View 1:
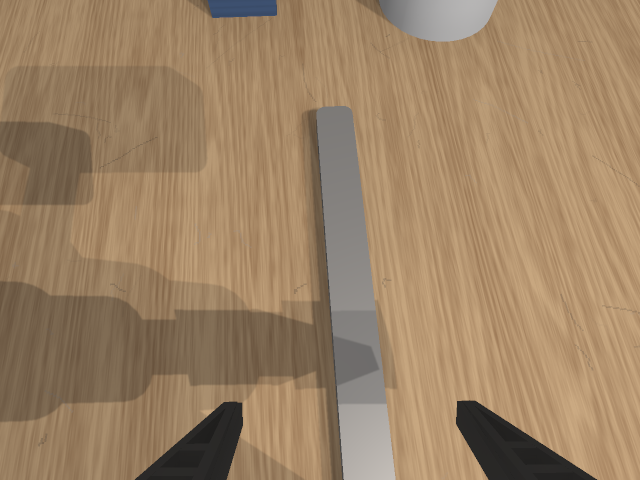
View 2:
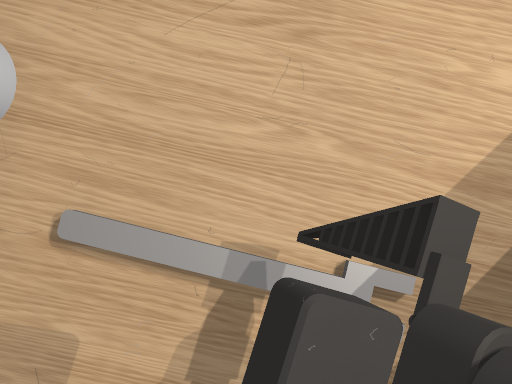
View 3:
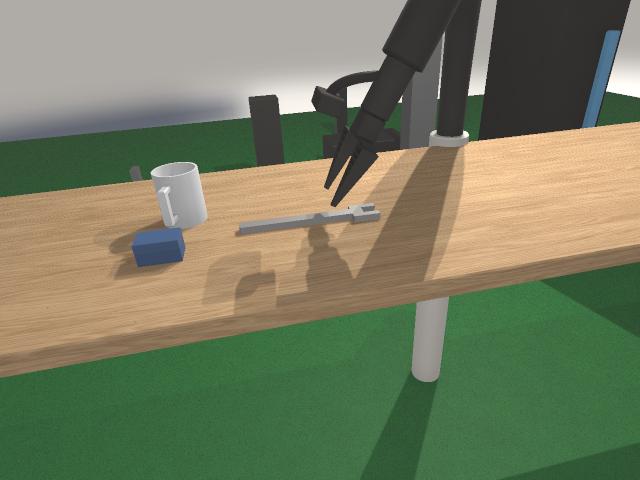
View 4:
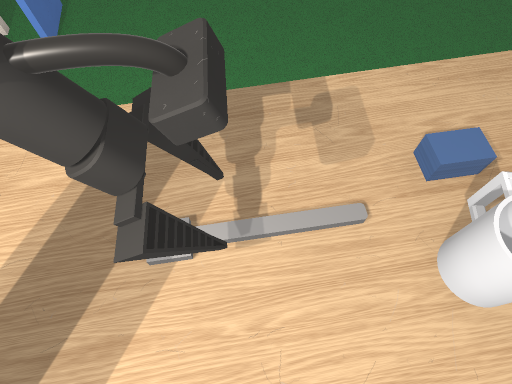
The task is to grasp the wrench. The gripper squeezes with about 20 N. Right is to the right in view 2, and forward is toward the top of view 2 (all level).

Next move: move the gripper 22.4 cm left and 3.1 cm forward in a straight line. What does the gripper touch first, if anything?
Nothing
